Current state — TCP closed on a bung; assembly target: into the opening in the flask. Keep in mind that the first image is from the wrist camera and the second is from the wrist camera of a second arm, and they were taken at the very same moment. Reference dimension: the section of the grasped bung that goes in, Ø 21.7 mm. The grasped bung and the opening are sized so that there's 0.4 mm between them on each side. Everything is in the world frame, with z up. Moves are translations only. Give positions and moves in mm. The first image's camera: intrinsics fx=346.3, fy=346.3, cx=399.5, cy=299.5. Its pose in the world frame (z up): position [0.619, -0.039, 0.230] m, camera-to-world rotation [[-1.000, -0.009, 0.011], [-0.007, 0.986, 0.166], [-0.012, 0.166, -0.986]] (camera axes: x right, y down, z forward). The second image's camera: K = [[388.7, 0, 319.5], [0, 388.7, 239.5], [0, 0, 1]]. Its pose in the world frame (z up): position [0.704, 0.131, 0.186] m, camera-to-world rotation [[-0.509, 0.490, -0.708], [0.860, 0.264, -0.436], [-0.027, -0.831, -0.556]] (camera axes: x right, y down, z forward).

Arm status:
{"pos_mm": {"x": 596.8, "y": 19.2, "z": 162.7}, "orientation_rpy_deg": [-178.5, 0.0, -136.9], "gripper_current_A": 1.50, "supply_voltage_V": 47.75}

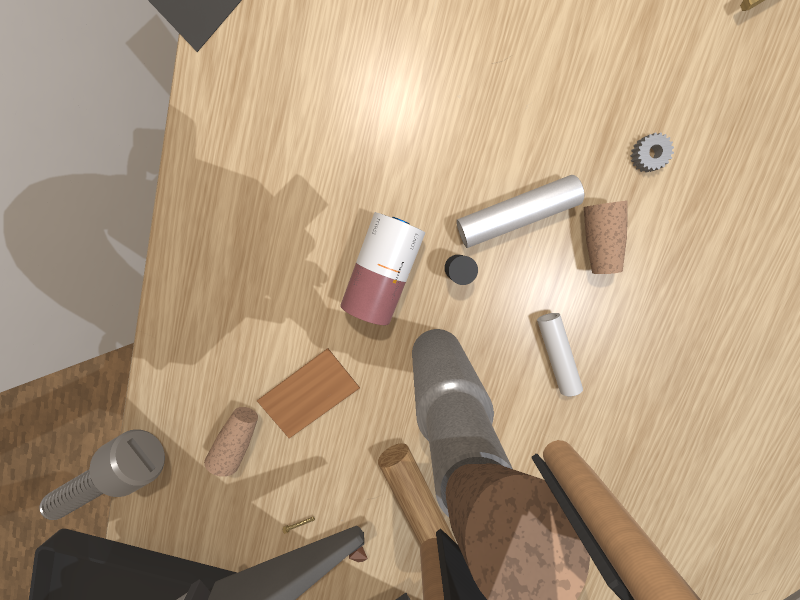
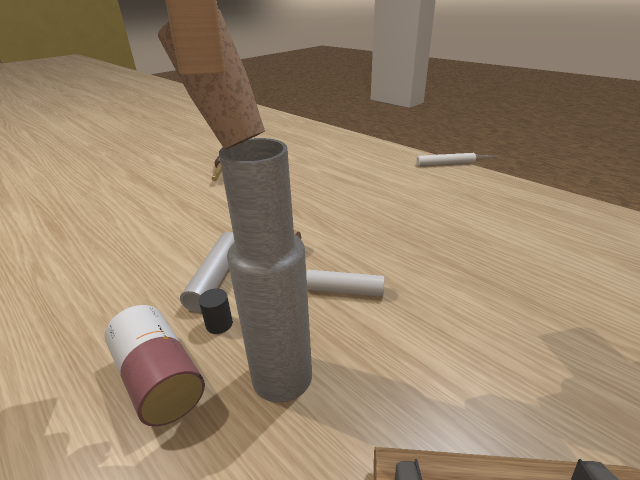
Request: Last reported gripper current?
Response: 1.50 A
